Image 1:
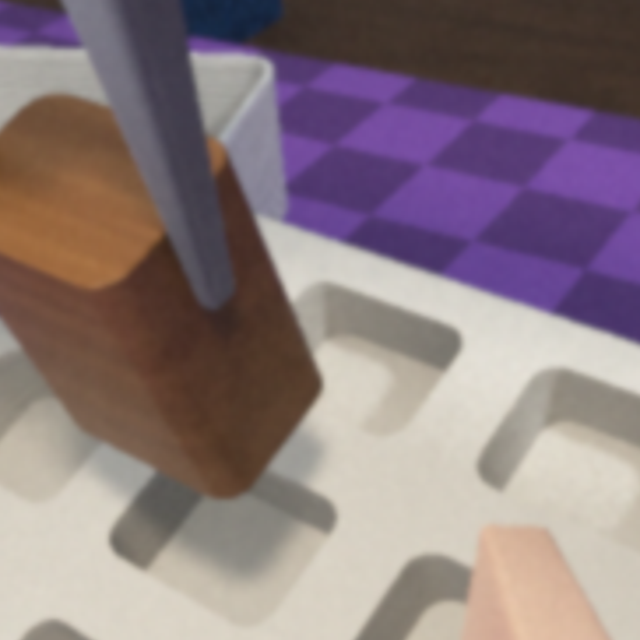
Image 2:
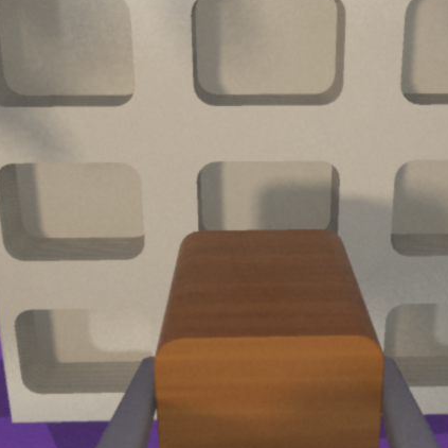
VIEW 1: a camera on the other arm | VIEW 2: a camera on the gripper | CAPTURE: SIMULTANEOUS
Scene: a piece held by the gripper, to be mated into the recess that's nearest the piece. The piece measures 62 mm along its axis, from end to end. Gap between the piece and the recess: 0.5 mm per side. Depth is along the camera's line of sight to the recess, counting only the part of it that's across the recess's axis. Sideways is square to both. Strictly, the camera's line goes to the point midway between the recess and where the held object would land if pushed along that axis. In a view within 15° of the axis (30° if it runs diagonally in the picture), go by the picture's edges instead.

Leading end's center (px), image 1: (196, 400)
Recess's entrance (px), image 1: (220, 526)
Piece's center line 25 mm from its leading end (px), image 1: (152, 322)
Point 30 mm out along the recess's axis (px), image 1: (174, 453)
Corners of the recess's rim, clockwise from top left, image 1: (189, 430), (349, 508), (256, 638), (97, 543)
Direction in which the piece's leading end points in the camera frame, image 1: [0.27, 0.61, 0.75]
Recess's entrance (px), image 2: (268, 210)
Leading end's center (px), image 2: (261, 283)
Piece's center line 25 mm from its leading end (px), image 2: (264, 325)
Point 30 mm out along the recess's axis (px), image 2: (271, 243)
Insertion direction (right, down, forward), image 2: [-0.03, -0.33, 0.94]
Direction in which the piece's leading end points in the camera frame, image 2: [-0.03, -0.33, 0.94]
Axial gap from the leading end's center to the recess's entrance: 39.7 mm
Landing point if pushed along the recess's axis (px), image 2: (258, 235)
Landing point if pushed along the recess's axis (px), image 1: (254, 502)
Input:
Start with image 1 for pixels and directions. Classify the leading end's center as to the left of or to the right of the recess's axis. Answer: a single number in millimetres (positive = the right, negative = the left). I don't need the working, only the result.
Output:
9.4
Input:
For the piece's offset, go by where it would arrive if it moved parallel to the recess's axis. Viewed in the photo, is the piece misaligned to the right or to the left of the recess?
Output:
Right
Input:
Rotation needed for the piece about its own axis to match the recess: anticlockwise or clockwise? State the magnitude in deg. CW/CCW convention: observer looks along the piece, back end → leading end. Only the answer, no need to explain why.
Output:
0°
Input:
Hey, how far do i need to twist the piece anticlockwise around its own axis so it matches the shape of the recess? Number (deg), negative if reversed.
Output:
0
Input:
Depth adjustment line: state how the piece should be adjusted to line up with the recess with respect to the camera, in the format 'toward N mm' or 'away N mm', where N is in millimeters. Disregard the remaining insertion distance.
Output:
toward 0.9 mm
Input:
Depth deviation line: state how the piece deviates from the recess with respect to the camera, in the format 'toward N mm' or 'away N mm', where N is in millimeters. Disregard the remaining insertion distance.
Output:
away 0.9 mm
